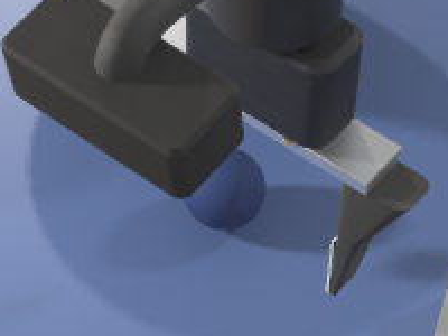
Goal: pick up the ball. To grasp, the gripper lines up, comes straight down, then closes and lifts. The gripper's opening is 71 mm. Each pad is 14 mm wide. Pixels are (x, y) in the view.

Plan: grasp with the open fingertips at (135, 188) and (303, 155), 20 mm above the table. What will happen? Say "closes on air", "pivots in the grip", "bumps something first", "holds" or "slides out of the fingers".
holds
